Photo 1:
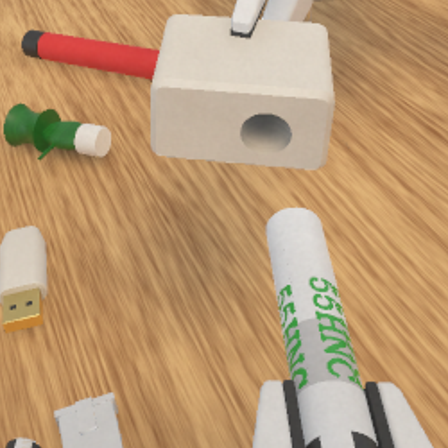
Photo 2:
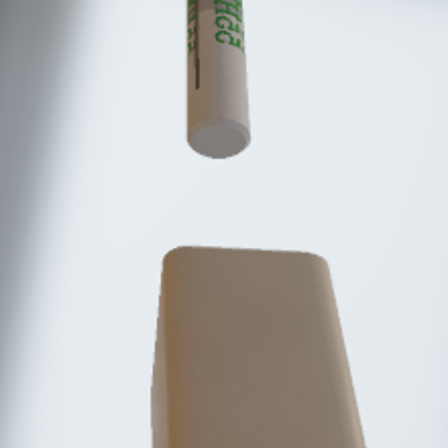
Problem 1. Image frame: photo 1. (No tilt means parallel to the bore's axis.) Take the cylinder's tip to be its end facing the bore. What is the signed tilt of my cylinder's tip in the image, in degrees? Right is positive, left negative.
-7.3°
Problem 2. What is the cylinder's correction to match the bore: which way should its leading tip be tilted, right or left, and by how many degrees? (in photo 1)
Right, 7.3 degrees
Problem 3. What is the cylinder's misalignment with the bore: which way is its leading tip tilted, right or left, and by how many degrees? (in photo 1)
Left, 7.3 degrees
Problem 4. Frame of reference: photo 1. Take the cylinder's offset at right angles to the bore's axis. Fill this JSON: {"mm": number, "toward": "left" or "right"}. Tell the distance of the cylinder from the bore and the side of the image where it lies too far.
{"mm": 5.3, "toward": "right"}
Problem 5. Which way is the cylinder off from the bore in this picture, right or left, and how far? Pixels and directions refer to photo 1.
Right, 5.3 mm
